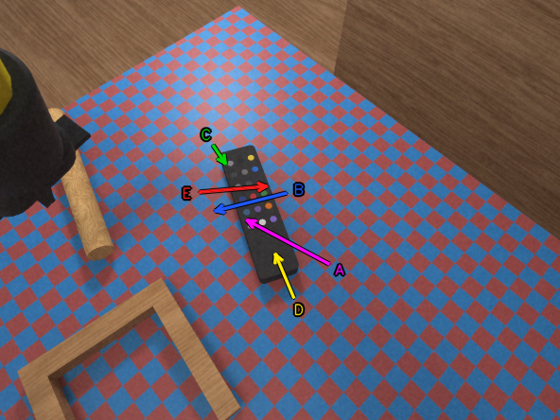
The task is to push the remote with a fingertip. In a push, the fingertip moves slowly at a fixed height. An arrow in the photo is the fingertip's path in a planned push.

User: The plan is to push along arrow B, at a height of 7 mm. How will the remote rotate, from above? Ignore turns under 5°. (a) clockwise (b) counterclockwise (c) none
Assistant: b
